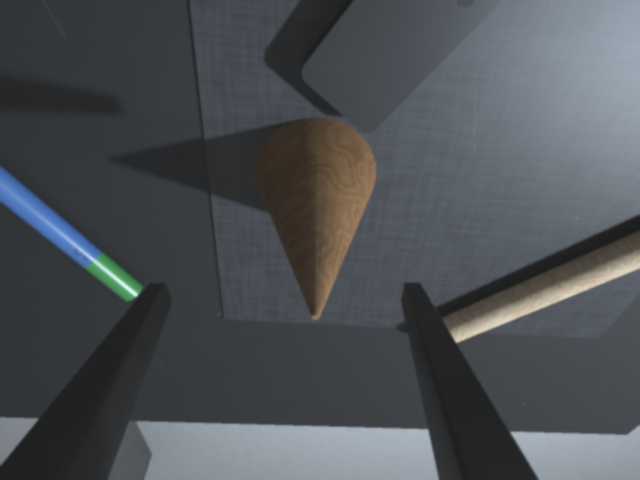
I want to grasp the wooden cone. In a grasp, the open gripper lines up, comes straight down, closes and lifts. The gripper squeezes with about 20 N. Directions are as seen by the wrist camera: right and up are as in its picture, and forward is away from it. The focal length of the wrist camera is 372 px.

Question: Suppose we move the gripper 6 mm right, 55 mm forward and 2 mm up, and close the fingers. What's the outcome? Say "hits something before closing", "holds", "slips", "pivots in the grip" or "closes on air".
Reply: holds

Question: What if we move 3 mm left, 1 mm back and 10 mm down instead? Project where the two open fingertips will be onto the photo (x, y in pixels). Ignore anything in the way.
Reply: (158, 325) and (393, 324)

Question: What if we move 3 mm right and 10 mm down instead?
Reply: (180, 324) and (413, 323)

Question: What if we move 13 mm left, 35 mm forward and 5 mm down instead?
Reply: (170, 292) and (351, 292)
